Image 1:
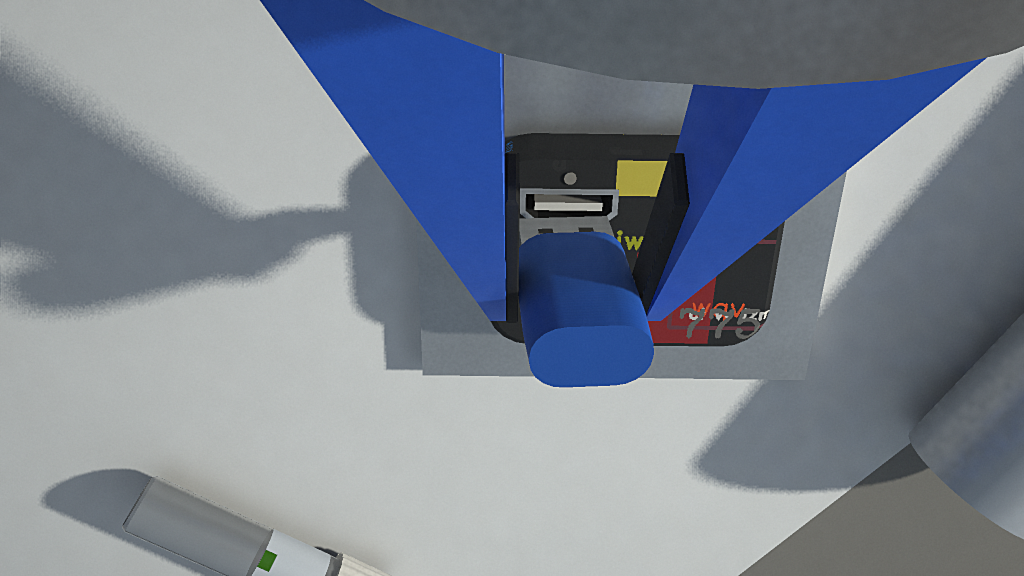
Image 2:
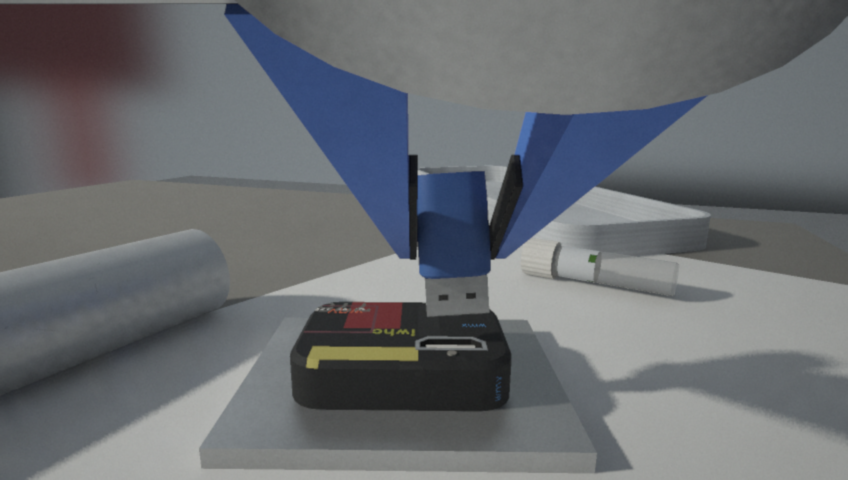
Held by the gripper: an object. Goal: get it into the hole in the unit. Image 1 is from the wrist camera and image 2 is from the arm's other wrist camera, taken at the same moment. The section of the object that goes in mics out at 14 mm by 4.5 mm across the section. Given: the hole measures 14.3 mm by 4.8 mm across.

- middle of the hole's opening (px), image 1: (568, 208)
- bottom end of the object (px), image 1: (562, 229)
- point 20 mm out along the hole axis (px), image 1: (577, 256)
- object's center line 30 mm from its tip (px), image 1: (589, 348)
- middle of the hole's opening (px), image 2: (450, 343)
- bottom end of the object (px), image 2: (457, 313)
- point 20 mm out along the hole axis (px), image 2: (452, 260)
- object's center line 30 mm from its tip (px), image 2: (449, 181)
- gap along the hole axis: 7.1 mm
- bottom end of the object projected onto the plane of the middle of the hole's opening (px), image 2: (456, 341)
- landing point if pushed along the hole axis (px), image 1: (559, 213)
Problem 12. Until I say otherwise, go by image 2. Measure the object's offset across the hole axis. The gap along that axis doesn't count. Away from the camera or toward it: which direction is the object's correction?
Toward the camera.
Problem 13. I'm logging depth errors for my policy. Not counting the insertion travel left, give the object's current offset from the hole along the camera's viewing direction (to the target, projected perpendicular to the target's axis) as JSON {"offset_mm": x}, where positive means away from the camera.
{"offset_mm": 1.0}
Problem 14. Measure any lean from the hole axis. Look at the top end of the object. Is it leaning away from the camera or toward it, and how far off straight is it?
Away from the camera, 9 degrees
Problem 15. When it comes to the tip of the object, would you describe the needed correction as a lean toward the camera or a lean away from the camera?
Away
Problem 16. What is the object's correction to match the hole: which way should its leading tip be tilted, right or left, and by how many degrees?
Left, 5 degrees
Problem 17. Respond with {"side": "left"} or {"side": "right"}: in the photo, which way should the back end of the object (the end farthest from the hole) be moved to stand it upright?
{"side": "right"}
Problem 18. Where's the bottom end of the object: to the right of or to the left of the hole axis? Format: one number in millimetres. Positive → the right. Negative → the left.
1.4
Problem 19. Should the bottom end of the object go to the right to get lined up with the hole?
no
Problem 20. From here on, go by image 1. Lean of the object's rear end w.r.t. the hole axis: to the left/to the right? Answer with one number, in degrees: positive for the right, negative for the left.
2
